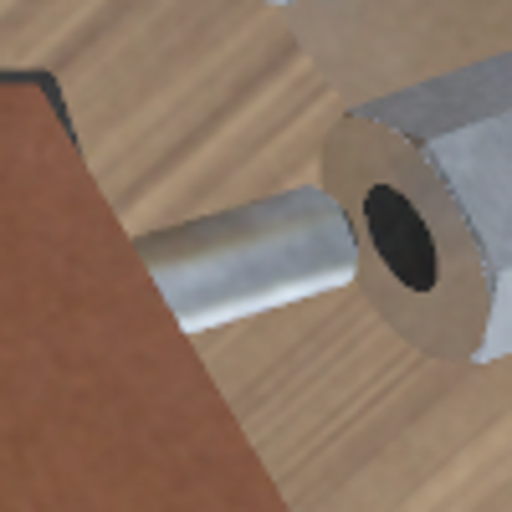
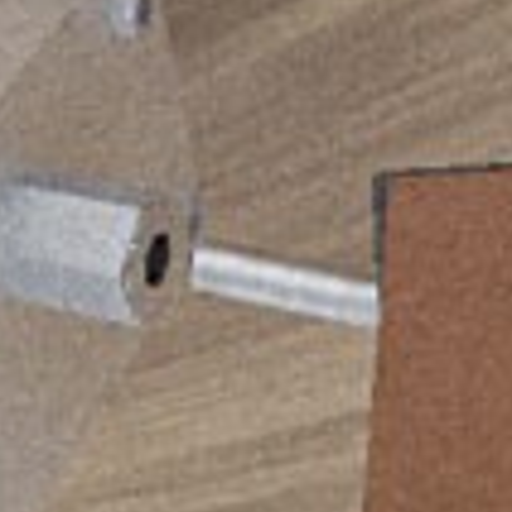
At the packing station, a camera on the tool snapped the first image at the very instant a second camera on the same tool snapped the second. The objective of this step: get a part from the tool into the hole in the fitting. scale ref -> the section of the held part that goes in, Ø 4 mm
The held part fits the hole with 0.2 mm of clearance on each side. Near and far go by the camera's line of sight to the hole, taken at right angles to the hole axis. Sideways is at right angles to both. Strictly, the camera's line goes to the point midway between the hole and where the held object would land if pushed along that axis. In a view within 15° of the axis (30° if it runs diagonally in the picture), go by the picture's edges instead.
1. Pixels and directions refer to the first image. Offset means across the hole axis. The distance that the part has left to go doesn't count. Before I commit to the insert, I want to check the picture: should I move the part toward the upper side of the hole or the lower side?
Move it toward the lower side in the picture.

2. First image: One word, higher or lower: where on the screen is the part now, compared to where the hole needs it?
higher

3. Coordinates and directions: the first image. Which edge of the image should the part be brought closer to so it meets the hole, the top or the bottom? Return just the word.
bottom

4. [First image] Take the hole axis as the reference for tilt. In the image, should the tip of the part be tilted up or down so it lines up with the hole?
up
